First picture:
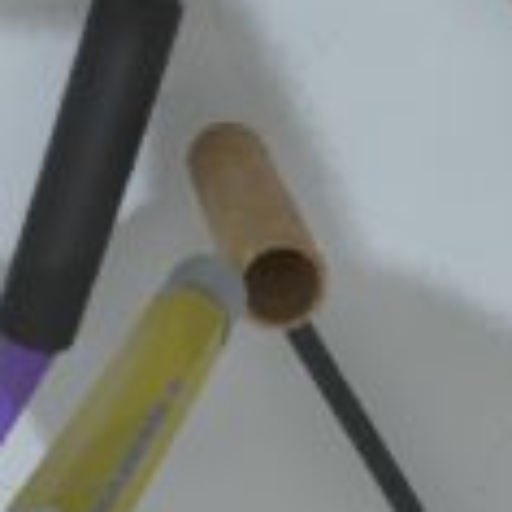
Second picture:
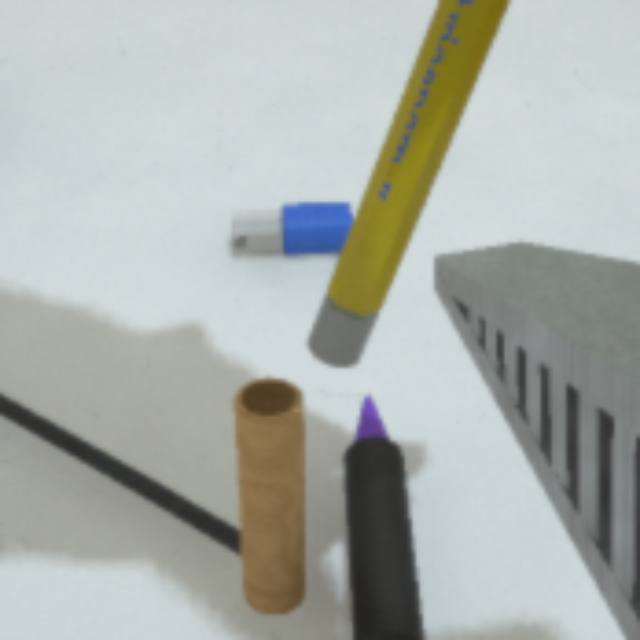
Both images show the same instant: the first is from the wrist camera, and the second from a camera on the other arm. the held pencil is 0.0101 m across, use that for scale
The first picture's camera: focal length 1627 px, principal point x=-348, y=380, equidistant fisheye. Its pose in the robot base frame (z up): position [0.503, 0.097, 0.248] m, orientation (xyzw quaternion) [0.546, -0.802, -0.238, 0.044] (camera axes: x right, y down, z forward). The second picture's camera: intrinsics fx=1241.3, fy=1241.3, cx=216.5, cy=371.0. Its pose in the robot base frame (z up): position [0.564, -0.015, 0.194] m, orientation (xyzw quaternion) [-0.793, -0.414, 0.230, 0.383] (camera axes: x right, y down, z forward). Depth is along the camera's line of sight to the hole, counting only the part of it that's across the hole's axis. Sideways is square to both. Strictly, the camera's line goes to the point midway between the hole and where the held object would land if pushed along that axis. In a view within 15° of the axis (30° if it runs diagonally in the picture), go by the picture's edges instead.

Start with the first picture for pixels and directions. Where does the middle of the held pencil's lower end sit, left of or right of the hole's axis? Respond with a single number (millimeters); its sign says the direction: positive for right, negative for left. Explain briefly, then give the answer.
Leading end at x=208, y=290, hole at x=280, y=285
Gap along the axis ≈ 9.5 mm
Pushed straight in, it lands at x=199, y=261
Its miss has a component of 68.1 px left
Scale that way ≈ 7.63 px/mm
Offset = 68.1 / 7.63 = 8.9 mm
=> -8.9
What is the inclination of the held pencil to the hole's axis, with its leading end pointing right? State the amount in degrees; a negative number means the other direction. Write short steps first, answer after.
Leading end at x=208, y=290
50 mm back along its center line: x=96, y=470
If it were straight, that would be at x=268, y=491
The difference has a component of 155.4 px left
At about 10.28 px/mm, that's 155.4 / 10.28 = 15.1 mm
Its back end leans asin(15.1 / 50) = 18° that way, so its leading end points right
=> 18
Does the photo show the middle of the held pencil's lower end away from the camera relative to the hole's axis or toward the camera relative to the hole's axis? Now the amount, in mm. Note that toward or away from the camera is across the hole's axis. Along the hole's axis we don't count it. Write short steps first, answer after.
The first picture: leading end at x=208, y=290, hole at x=280, y=285
The second picture: leading end at x=331, y=355, hole at x=269, y=397
Let g be the gap along the axis, d the offset away from the first picture's camera, and s the offset to the right in the first picture
s ≈ -8.9 mm
In the first picture it looks -3.0 mm out along the axis: 0.41 g + 0.91 d + 0.05 s = -3.0
In the second picture it looks 7.4 mm out along the axis: 0.79 g + 0.49 d - 0.38 s = 7.4
Solving: g = 9.5 mm, d = -7.1 mm
=> 7.1 mm toward
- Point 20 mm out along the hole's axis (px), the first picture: x=307, y=350
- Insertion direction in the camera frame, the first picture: [0.19, -0.43, 0.88]
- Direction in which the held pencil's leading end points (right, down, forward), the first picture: [0.50, -0.39, 0.77]
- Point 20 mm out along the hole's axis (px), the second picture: x=266, y=308
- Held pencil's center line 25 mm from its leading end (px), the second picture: x=380, y=234
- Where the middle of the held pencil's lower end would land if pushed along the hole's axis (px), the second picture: x=331, y=396
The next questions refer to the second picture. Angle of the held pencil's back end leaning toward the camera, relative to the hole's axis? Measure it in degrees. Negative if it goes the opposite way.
-5
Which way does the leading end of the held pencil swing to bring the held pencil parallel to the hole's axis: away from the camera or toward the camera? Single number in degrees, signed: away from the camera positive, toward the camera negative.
5
